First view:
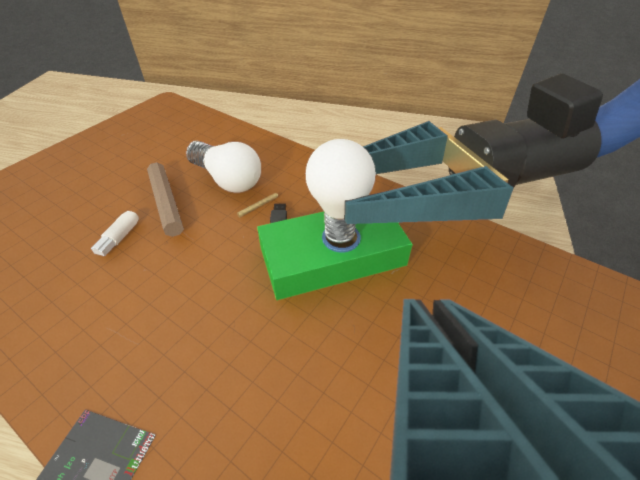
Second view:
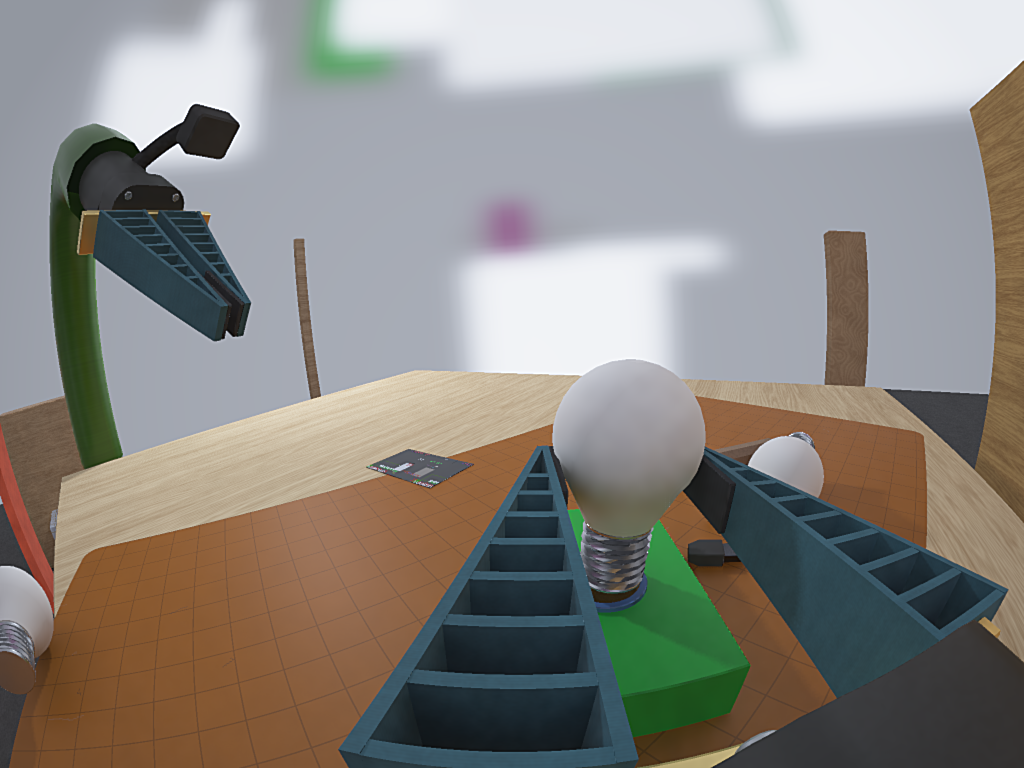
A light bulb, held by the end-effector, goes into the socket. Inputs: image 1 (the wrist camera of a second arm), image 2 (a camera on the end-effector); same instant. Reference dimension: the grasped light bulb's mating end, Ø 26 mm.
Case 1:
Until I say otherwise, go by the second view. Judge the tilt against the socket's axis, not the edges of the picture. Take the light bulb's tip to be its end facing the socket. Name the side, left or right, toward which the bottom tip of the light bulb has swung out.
left
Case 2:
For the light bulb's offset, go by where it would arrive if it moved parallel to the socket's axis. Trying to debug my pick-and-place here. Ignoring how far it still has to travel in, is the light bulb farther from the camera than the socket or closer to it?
Farther
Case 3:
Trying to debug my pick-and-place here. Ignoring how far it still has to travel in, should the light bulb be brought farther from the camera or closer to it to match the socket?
Closer
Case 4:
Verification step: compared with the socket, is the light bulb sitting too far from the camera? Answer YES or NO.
YES
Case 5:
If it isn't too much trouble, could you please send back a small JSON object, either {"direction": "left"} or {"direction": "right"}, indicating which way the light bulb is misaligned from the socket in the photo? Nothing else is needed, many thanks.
{"direction": "right"}
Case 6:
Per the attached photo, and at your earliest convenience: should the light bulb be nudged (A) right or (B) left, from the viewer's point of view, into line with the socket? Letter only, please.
B
